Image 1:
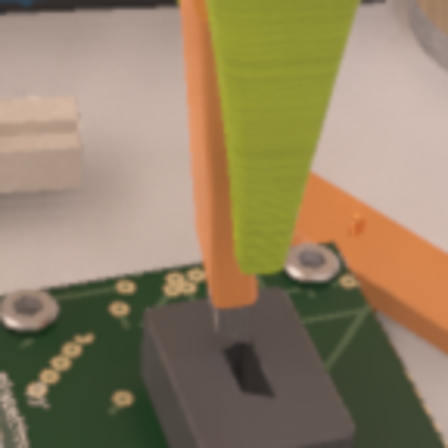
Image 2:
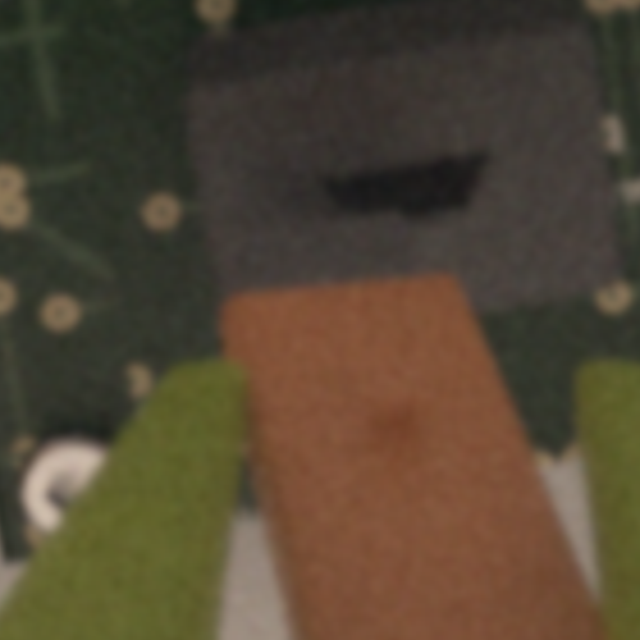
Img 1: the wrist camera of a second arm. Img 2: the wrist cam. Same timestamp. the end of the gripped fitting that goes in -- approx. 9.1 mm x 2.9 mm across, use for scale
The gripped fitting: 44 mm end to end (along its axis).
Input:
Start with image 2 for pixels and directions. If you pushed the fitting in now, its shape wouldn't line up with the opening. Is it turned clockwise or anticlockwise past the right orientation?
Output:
It's turned clockwise past it.
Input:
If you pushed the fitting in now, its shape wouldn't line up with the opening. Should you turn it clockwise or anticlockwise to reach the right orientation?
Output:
Turn it anticlockwise.
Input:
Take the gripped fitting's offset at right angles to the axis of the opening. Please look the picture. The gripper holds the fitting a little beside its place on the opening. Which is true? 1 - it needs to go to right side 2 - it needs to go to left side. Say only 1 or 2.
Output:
1
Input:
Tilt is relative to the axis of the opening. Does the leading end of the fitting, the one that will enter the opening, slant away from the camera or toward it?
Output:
toward
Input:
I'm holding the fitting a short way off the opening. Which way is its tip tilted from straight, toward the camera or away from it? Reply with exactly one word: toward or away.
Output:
toward
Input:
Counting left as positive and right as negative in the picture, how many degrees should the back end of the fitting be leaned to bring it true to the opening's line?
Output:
5°
